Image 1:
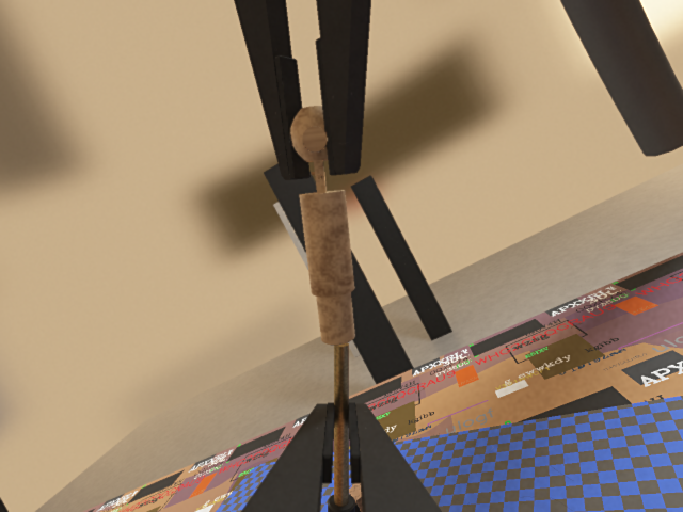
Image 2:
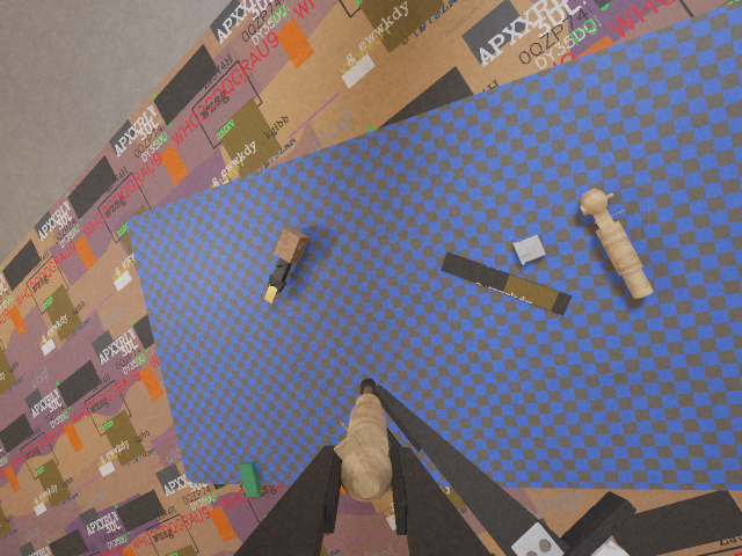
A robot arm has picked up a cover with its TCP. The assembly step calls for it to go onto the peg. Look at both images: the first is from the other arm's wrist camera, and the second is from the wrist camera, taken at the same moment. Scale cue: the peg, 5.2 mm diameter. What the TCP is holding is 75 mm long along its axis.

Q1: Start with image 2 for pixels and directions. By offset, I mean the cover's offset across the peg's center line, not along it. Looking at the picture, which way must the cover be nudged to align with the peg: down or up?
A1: Up
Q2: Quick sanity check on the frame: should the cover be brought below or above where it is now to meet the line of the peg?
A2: Above
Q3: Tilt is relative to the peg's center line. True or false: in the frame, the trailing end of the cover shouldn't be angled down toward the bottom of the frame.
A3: True
